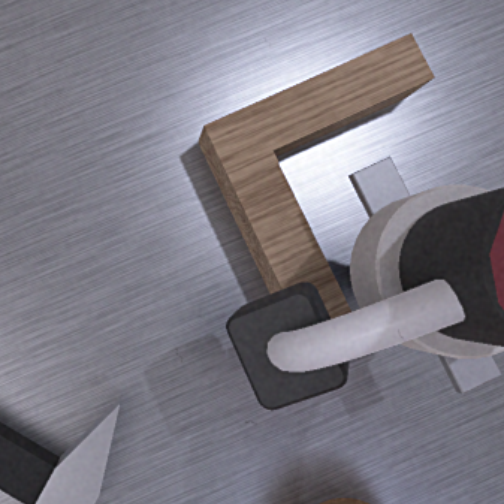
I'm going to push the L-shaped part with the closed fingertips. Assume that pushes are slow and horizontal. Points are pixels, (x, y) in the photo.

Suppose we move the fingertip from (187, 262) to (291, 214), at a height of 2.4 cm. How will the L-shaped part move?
It slides, and turns counterclockwise by about 10° (seen from above).
